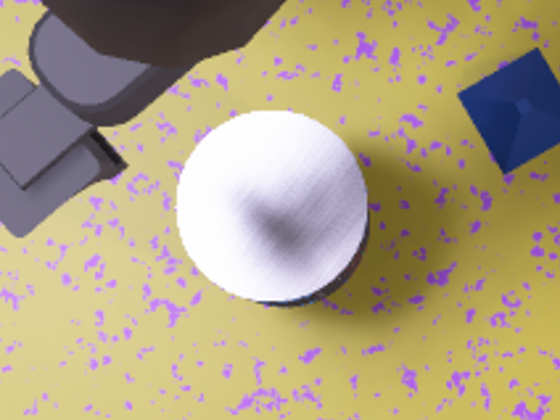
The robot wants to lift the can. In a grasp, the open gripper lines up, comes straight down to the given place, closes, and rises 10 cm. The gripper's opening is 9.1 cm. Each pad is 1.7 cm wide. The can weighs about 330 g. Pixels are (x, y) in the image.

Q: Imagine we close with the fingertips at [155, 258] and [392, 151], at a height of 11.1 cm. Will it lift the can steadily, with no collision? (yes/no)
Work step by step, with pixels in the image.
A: Way in: clear.
The fingers overlap it by 1.1 cm from their tips.
Width at the pads: 6.5 cm
Once gripped, the pads press on it head-on.
Weight: about 330 g
Center of mass: [279, 215], 0.1 cm horizontally from the middle of where it's gripped
The pads can hold that.
Answer: yes
